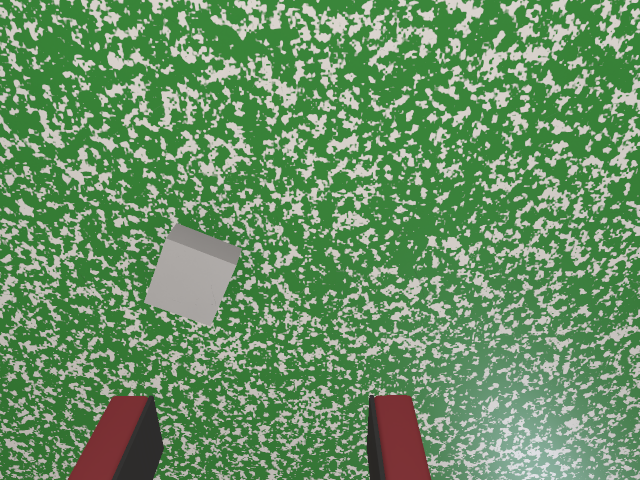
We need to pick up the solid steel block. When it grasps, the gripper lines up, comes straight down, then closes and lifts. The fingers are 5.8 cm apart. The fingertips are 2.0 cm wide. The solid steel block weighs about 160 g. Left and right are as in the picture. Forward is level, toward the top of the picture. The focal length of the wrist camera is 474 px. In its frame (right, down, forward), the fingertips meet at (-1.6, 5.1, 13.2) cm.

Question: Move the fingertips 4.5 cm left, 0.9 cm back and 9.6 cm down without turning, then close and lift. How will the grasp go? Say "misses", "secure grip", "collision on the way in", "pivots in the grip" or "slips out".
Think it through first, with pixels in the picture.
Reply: Open fingertips: (128, 277) and (252, 277)
Their height above the table: 1.1 cm
Way in: clear.
The fingers overlap it by 0.6 cm from their tips.
Width at the pads: 4.3 cm
Once gripped, the pads press on it head-on.
Weight: about 160 g
Center of mass: (193, 275), 0.0 cm horizontally from the middle of where it's gripped
The pads can hold that.
Answer: secure grip

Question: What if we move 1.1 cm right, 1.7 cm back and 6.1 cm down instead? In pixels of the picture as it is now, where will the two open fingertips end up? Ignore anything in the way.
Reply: (237, 337) and (379, 336)

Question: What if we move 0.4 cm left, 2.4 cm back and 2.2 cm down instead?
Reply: (176, 424) and (345, 424)
